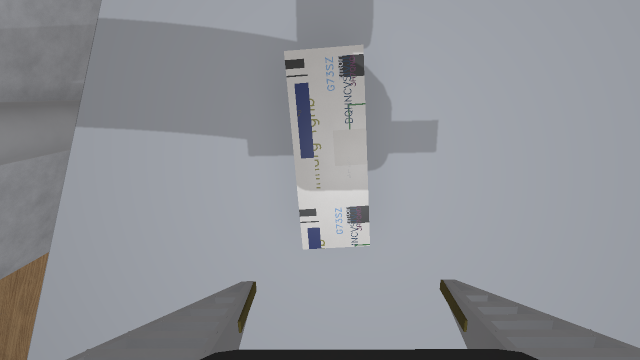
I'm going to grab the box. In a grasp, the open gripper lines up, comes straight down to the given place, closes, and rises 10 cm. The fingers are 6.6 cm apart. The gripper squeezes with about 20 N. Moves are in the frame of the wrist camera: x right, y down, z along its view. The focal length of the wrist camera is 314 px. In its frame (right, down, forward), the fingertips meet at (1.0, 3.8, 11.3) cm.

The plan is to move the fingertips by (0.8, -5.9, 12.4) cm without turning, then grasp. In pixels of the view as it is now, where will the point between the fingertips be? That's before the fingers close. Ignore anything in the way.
(343, 152)

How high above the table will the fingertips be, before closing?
2.6 cm

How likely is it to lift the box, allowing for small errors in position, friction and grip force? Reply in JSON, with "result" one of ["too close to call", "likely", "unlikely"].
{"result": "unlikely"}
